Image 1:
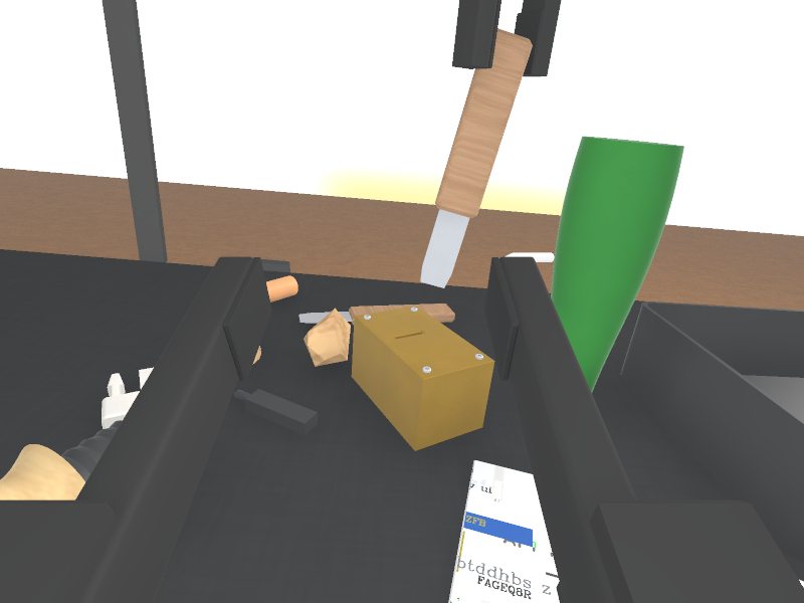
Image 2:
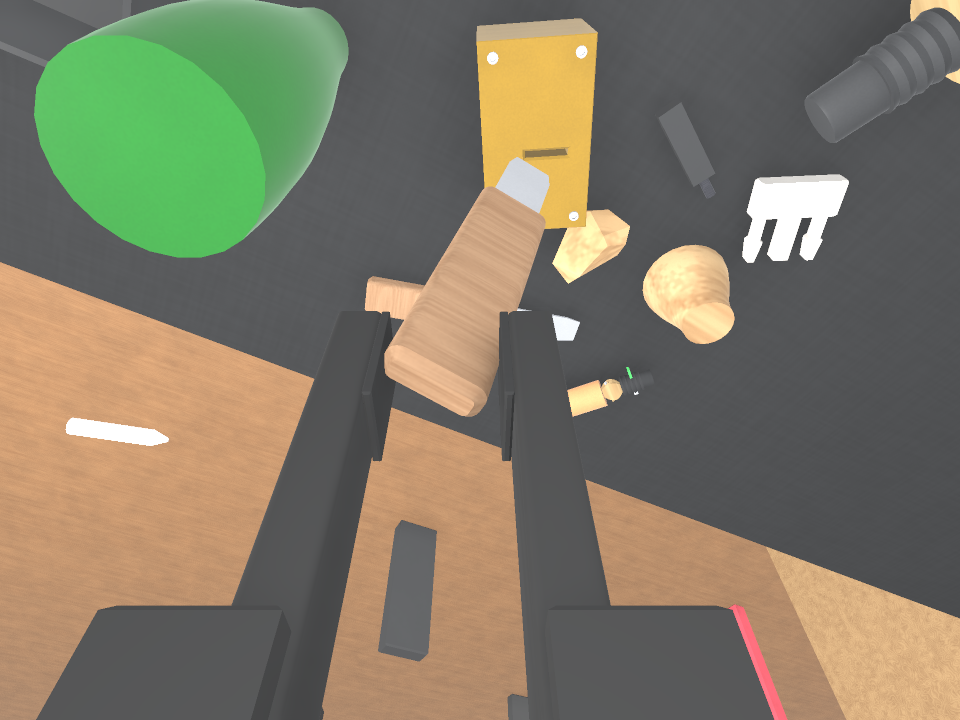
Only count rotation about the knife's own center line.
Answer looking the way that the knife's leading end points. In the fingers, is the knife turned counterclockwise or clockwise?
clockwise

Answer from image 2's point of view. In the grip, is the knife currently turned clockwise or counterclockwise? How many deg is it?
26° clockwise

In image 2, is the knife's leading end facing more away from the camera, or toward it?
away
